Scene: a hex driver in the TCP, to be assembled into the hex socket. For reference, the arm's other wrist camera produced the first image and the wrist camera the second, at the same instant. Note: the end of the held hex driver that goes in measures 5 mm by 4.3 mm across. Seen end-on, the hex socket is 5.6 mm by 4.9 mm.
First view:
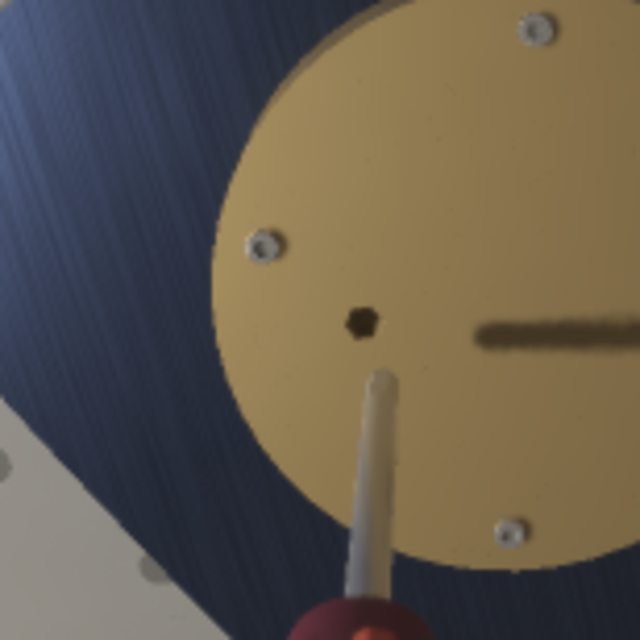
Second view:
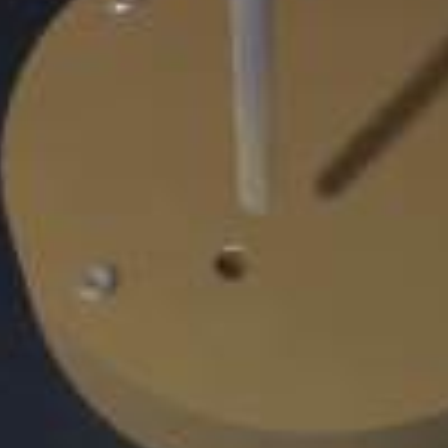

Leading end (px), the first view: (382, 381)
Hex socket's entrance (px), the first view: (364, 323)
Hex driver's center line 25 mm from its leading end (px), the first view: (377, 453)
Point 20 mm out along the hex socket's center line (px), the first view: (366, 364)
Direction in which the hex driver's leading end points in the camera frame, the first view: [0.05, -0.32, 0.95]
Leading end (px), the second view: (257, 199)
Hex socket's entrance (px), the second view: (232, 263)
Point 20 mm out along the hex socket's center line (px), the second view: (228, 193)
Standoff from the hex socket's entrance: 19 mm
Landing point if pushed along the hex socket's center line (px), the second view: (258, 264)
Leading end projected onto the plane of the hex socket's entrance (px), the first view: (379, 341)

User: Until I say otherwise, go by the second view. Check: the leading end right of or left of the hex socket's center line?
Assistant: Right

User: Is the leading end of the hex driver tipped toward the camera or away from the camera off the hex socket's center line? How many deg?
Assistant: Away, 4 deg

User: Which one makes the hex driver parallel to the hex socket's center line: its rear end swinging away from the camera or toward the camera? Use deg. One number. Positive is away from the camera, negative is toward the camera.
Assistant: 4

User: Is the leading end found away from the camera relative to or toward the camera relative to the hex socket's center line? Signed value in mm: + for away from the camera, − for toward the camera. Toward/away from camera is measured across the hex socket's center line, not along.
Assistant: 0

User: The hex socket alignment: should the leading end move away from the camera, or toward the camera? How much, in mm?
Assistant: 0 mm

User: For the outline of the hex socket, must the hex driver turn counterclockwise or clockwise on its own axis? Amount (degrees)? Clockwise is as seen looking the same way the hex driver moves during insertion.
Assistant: Hard to tell from this view: somewhere between 22 deg clockwise and 11 deg counterclockwise. I'd look again from closer, or from another side.

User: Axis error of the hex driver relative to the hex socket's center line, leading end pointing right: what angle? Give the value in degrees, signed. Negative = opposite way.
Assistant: 0
